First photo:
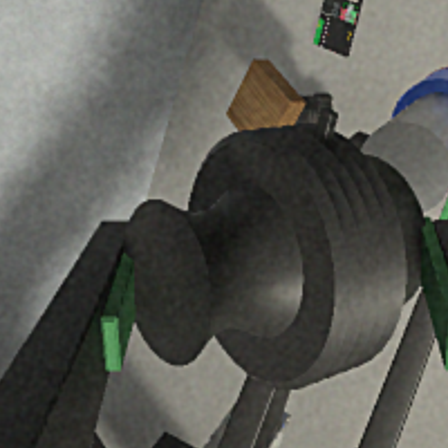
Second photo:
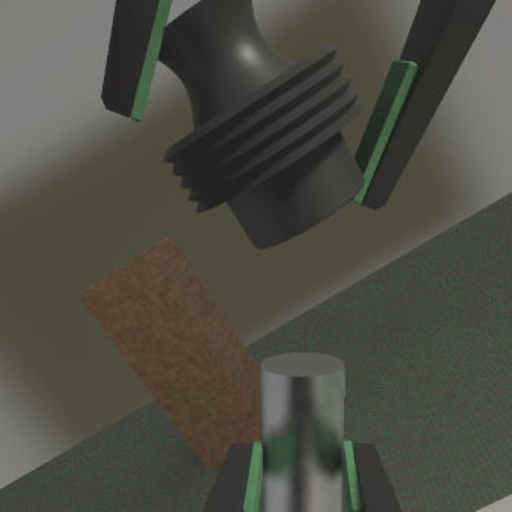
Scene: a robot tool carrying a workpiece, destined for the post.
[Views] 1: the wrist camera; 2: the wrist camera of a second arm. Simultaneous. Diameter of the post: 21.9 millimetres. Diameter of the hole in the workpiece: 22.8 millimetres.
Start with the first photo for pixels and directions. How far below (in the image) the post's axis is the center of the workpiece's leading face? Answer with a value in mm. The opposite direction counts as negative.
4.4
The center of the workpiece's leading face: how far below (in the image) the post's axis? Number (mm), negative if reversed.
4.4
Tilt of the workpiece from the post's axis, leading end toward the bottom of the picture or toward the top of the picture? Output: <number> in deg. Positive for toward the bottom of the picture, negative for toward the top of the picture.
1
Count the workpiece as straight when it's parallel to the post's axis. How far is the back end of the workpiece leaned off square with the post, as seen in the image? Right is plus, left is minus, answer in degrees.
-32°
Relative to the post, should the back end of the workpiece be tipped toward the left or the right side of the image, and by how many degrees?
Toward the right side, 32 degrees
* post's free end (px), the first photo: (404, 169)
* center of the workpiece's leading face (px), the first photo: (368, 232)
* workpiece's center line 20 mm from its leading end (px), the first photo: (288, 251)
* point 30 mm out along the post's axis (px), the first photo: (377, 199)
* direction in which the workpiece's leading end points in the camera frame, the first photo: [0.77, -0.06, 0.64]
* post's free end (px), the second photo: (302, 363)
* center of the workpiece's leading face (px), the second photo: (308, 213)
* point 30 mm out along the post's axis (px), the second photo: (302, 245)
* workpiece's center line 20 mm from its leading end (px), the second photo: (263, 133)
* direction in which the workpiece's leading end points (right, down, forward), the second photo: [0.50, 0.77, 0.40]
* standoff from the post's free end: 37.6 mm
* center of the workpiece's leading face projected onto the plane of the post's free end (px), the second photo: (308, 368)
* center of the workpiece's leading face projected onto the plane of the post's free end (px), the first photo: (404, 187)
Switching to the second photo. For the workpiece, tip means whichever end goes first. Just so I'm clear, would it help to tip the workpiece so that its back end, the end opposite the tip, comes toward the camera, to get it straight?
No
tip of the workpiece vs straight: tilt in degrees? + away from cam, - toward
+11°
